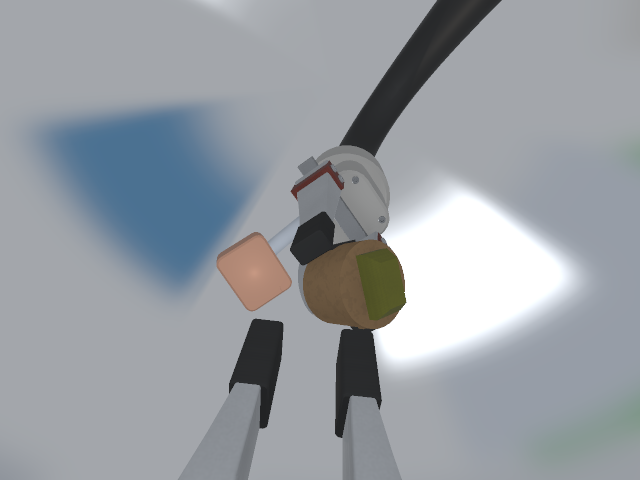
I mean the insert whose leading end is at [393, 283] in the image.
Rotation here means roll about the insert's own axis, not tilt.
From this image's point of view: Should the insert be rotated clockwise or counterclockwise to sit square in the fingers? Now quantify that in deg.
Counterclockwise, 29.4°
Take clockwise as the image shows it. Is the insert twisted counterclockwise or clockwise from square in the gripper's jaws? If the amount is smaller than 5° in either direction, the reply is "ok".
Clockwise
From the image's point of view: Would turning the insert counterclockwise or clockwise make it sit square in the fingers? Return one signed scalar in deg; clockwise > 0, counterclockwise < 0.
-29.4
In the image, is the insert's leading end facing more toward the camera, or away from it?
Toward
